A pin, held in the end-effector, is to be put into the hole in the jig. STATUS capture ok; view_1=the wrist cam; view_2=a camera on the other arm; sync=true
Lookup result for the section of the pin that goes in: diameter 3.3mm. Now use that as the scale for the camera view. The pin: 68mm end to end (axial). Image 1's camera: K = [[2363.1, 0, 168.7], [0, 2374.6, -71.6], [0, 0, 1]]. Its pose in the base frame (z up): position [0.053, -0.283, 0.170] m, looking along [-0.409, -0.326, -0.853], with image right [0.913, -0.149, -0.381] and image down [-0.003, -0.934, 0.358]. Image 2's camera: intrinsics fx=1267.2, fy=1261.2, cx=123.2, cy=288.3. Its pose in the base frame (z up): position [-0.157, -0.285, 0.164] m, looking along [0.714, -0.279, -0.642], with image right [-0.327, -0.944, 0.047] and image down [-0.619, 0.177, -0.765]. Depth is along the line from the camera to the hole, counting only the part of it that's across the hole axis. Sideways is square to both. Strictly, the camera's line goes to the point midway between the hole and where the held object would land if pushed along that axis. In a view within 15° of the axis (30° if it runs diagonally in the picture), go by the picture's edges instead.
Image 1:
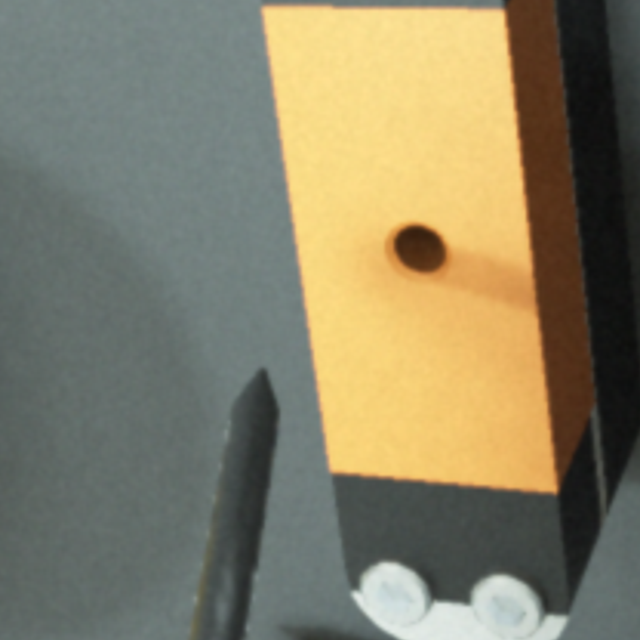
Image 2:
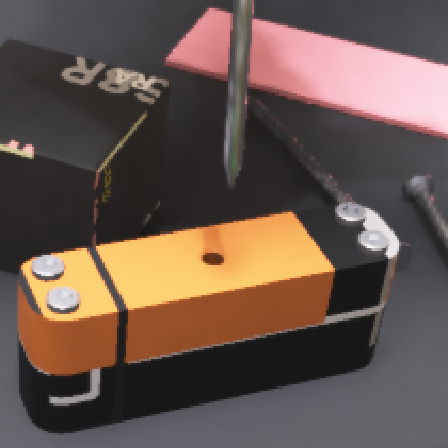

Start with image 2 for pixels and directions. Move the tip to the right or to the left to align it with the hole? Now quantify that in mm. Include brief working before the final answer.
Tip at (230, 188), hole at (212, 256)
Gap along the axis ≈ 18.3 mm
Pushed straight in, it lands at (220, 275)
Its miss has a component of 9.3 px to the right
Scale that way ≈ 5.8 px/mm
Offset = 9.3 / 5.8 = 1.6 mm
Final answer: 1.6 mm left

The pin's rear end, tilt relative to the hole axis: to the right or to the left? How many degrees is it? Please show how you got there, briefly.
Tip at (230, 188)
20 mm back along its center line: (238, 68)
If it were straight, that would be at (244, 81)
The difference has a component of 6.7 px to the left
At about 6.53 px/mm, that's 6.7 / 6.53 = 1.0 mm
Its rear end leans asin(1.0 / 20) = 3° that way, so its tip points to the right
Final answer: 3° left

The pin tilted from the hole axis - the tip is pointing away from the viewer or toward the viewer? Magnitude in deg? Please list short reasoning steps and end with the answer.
If it were straight, the pin would be seen about 55° from end-on
It's seen about 70° from end-on
Its rear end leans 70 - 55 = 15° away from the viewer, so its tip points toward the viewer
Final answer: 15° toward

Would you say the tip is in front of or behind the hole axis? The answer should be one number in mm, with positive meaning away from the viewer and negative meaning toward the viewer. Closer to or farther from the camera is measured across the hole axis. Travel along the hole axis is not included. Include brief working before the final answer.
Image 2: tip at (230, 188), hole at (212, 256)
Image 1: tip at (262, 370), hole at (417, 252)
Let g be the gap along the axis, d the offset away from image 2's camera, and s the offset to the right in image 2
s ≈ 1.6 mm
In image 2 it looks 11.4 mm out along the axis: 0.79 g + 0.62 d = 11.4
In image 1 it looks -4.6 mm across the axis (right is positive): 0.99 d + 0.12 s = -4.6
Solving: g = 18.2 mm, d = -4.8 mm
Final answer: -4.8
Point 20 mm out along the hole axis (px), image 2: (224, 162)
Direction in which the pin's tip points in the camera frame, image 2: [-0.03, 0.90, 0.43]
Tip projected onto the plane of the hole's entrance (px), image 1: (350, 239)

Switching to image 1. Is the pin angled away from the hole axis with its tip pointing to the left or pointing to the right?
Left
